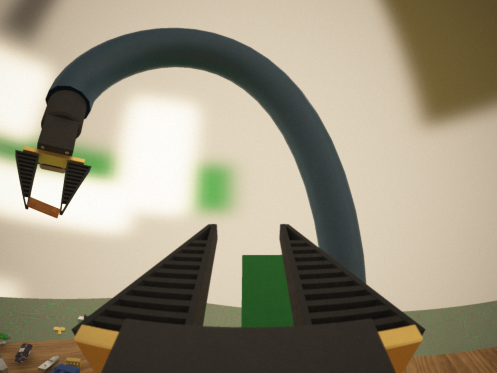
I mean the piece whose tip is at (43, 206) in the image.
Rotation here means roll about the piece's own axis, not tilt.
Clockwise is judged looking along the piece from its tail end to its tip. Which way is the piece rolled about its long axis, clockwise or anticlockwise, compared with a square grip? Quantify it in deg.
11° anticlockwise
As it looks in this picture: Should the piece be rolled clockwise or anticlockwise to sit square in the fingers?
anticlockwise
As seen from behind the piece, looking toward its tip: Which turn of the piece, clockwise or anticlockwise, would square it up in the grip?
clockwise
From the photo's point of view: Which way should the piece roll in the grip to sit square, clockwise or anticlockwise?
anticlockwise
